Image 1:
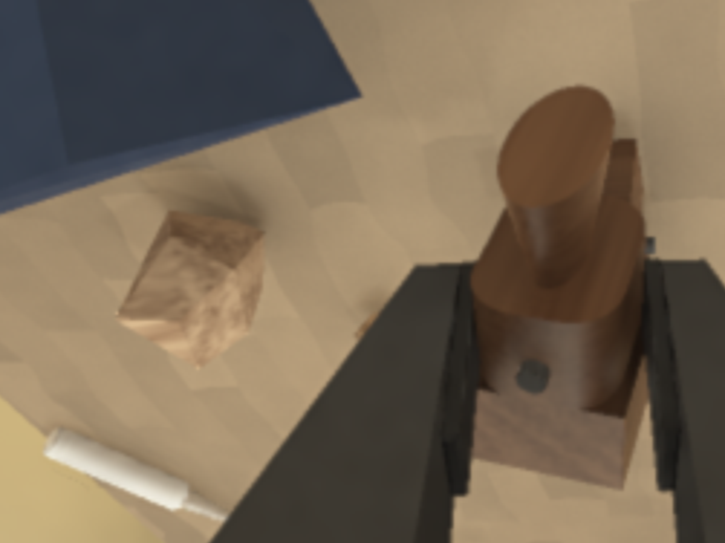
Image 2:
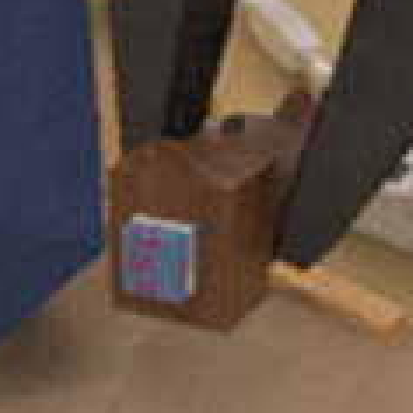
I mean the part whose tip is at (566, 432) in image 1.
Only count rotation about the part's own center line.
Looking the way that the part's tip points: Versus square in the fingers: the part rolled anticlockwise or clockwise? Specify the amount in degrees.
16° clockwise
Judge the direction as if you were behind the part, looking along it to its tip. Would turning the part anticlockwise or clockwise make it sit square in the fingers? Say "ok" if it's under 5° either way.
anticlockwise
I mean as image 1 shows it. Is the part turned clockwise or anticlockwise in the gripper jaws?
clockwise
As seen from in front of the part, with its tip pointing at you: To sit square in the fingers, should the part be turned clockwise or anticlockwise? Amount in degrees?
16° clockwise
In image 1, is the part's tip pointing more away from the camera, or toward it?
away
